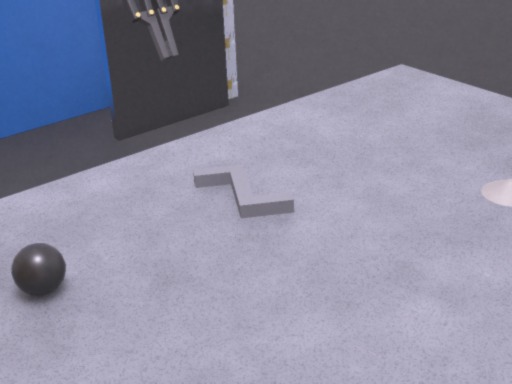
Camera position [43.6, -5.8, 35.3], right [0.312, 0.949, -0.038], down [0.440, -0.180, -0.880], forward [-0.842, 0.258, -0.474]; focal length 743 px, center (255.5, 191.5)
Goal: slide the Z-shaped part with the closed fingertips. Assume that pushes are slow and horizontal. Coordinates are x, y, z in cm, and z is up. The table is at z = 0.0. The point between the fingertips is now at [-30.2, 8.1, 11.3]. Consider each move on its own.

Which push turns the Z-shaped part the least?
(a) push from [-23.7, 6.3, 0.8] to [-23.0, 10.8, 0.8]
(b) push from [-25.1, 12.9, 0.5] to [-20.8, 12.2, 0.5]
(b)

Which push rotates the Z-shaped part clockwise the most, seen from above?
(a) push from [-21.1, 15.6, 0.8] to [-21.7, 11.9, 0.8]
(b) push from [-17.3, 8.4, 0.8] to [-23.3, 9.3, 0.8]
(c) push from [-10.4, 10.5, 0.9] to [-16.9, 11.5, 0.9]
(b)

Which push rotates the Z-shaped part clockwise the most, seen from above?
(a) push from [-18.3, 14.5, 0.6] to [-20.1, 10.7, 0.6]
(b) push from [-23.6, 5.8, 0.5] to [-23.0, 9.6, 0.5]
(b)

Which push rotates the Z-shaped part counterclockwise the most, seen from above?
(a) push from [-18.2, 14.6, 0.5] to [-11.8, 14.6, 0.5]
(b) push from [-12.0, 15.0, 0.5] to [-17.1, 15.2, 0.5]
(b)

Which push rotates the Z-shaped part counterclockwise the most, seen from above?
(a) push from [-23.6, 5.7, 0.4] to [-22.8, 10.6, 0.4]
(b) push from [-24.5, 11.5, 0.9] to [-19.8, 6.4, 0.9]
(b)
